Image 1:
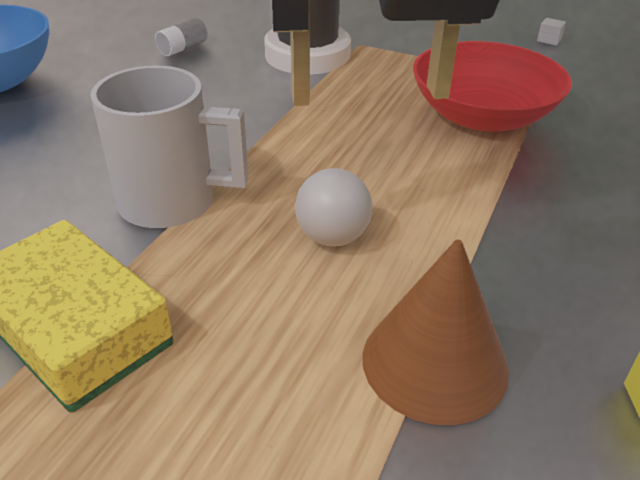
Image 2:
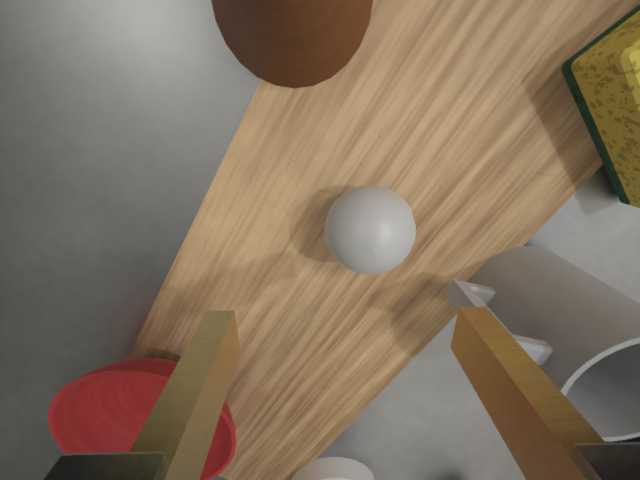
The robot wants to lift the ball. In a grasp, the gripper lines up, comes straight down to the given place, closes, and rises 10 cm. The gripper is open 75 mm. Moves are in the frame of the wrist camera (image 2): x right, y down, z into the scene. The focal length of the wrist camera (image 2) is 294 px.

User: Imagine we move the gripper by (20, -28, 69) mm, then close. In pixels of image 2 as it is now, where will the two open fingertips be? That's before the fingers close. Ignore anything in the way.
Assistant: (305, 245) and (433, 243)

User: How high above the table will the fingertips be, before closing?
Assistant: 30 mm

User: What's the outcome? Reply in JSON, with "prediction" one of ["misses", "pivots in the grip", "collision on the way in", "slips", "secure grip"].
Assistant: {"prediction": "secure grip"}

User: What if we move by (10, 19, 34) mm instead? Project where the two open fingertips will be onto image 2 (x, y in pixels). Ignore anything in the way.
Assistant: (279, 347) and (442, 345)

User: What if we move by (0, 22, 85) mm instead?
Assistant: (275, 324) and (393, 322)

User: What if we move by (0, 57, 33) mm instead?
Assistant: (258, 431) and (420, 428)

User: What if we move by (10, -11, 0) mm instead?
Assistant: (267, 296) and (482, 293)

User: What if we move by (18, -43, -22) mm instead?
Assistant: (280, 196) and (554, 193)

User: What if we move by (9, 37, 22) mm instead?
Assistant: (274, 401) and (451, 397)
